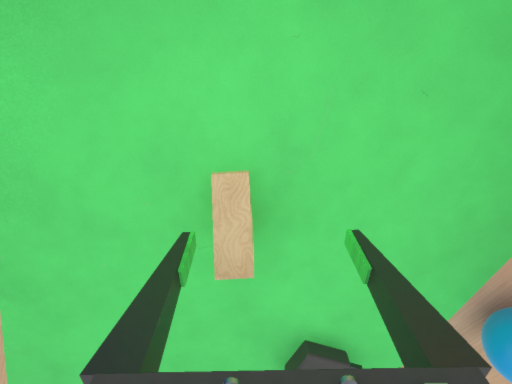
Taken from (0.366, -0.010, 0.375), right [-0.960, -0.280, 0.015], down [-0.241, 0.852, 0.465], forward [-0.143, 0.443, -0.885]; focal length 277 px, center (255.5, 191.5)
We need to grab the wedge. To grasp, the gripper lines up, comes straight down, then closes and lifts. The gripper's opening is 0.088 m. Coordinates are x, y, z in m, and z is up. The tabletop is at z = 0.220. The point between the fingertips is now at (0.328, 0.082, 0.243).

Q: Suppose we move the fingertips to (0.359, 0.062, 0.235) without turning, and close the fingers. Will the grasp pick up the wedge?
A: No.
